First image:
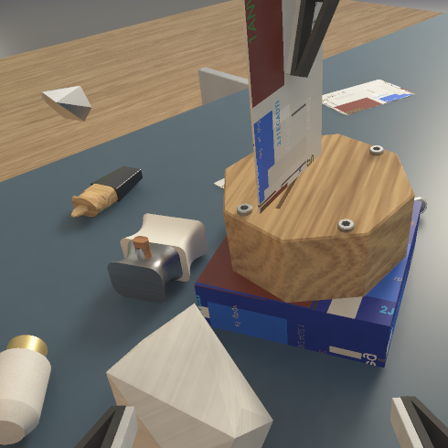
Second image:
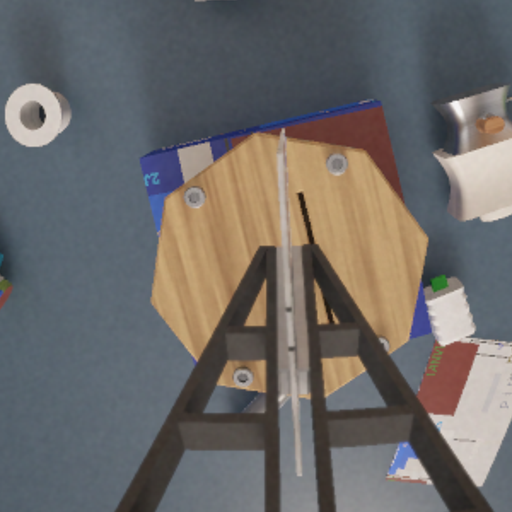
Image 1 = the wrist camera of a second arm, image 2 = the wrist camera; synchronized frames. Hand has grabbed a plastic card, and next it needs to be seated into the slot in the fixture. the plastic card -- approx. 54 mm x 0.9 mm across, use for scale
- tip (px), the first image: [292, 181]
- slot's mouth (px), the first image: [296, 174]
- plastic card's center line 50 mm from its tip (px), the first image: [289, 61]
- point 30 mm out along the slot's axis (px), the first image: [294, 114]
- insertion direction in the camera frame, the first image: [0.08, 0.73, 0.68]
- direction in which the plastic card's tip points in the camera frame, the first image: [0.06, 0.75, 0.66]
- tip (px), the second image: [288, 221]
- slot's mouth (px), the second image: [320, 276]
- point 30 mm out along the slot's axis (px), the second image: [326, 303]
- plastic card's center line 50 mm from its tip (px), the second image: [289, 267]
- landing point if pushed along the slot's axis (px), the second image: [288, 216]
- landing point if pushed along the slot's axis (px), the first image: [293, 201]

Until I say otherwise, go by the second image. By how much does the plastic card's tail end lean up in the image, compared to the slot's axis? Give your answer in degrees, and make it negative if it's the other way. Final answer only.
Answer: -2.5

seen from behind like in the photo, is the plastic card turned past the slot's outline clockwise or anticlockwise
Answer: clockwise

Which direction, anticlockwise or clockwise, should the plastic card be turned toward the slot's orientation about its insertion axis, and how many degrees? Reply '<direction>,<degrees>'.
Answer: anticlockwise,10.3

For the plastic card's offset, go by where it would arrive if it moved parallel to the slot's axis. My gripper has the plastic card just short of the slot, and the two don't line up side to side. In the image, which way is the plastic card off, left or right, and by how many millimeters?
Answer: Left, 9.9 mm

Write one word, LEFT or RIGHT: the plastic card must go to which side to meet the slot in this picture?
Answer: RIGHT

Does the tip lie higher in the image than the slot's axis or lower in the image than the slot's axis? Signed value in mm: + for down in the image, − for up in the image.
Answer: -19.3

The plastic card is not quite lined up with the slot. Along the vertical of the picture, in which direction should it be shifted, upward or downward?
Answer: Downward

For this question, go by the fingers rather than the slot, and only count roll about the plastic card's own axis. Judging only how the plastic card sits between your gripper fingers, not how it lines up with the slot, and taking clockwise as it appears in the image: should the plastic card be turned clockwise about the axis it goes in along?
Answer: Yes
